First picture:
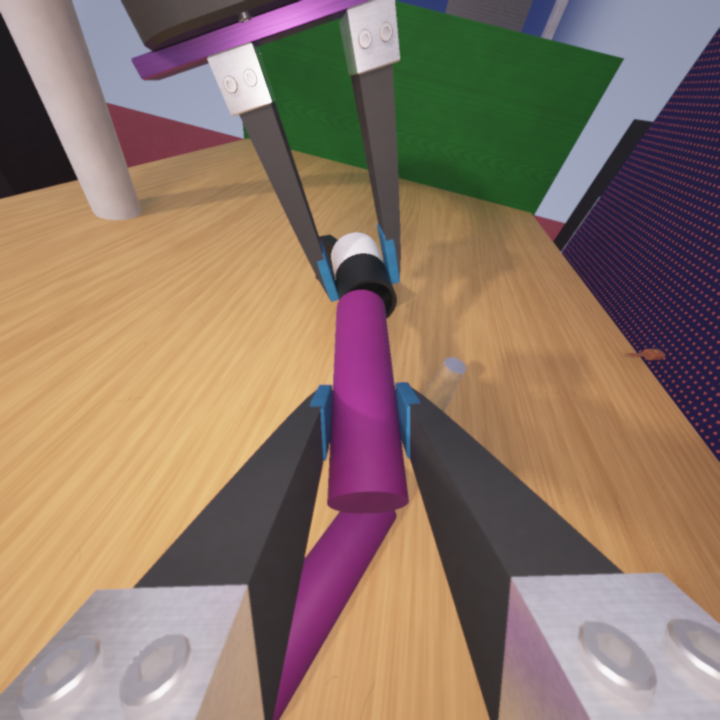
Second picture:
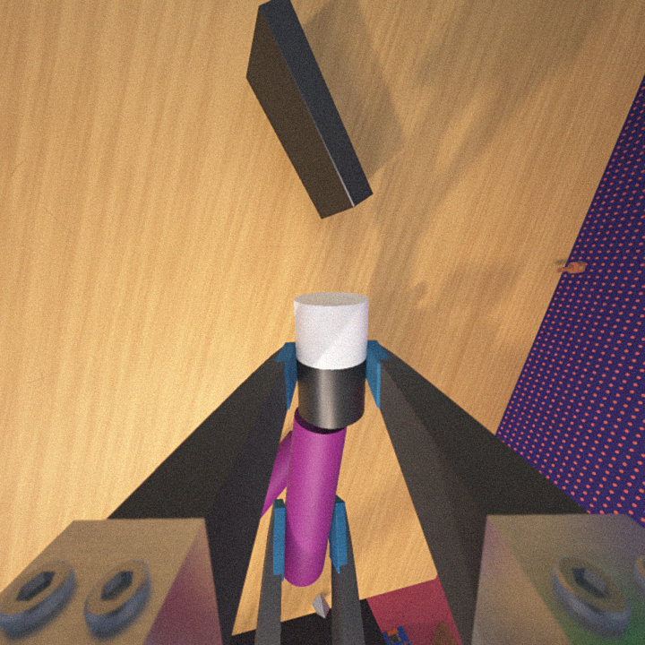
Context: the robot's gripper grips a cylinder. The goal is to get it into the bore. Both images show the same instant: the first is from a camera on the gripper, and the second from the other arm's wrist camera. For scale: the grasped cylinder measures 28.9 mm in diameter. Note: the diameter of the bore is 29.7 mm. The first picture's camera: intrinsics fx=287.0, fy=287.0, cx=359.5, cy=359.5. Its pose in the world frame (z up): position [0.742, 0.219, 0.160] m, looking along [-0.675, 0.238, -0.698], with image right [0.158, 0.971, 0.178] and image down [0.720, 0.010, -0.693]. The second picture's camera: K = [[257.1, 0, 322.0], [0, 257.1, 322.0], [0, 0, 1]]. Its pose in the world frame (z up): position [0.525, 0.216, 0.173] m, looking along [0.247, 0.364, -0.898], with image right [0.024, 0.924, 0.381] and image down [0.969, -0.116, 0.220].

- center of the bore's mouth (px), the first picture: (368,305)
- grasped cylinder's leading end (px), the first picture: (360,310)
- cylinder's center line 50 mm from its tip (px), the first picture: (363,377)
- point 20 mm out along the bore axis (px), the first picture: (375,327)
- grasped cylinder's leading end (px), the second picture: (321,415)
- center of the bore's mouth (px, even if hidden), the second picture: (331,406)
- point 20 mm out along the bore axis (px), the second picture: (331,437)
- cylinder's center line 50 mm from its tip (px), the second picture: (311,489)
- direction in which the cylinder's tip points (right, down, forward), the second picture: [0.12, -0.96, -0.26]
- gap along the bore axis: 5 mm
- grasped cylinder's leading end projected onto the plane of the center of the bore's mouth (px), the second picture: (321,408)
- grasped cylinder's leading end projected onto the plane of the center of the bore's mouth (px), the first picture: (359,305)
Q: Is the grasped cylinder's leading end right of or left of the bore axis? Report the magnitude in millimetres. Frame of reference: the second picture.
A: left, 5 mm
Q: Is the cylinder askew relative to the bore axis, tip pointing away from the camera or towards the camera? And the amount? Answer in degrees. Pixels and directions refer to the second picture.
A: away, 1°
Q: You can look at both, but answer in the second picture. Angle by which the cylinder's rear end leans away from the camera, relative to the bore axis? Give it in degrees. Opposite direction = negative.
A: -1
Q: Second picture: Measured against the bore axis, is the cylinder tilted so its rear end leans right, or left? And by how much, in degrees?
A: left, 8°
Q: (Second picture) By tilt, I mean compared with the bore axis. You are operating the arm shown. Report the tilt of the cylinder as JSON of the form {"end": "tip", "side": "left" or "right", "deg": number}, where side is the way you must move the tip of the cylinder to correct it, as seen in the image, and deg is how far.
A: {"end": "tip", "side": "left", "deg": 8}
